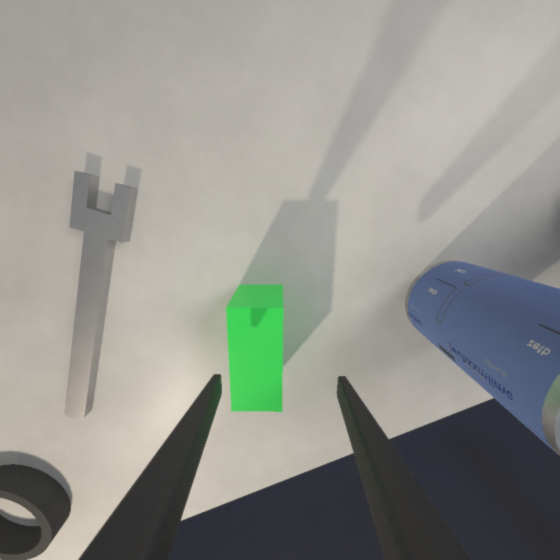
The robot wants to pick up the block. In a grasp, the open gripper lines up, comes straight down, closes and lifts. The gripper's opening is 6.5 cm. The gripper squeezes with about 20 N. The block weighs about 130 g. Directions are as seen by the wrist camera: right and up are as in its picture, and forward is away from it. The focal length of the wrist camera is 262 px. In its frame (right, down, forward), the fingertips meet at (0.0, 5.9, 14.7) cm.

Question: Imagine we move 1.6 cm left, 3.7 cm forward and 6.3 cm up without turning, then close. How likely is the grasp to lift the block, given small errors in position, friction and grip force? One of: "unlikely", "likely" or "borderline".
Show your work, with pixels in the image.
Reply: Open fingertips: (211, 273) and (303, 274)
Their height above the table: 2.3 cm
Way in: clear.
Between the pads: nothing. They close 0.7 cm to the side of it.
Answer: unlikely
